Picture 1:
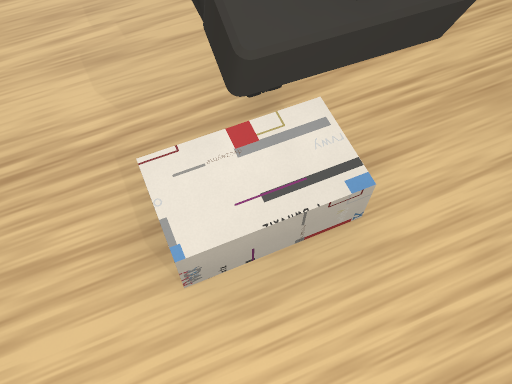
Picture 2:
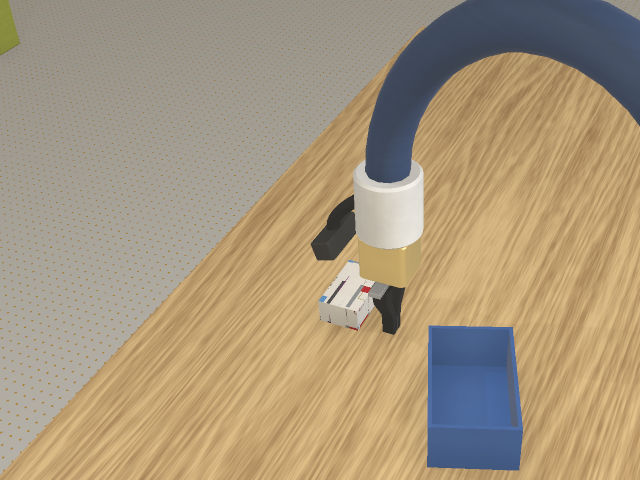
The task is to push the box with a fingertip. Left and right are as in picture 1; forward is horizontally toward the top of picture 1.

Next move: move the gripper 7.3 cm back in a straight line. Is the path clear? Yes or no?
No
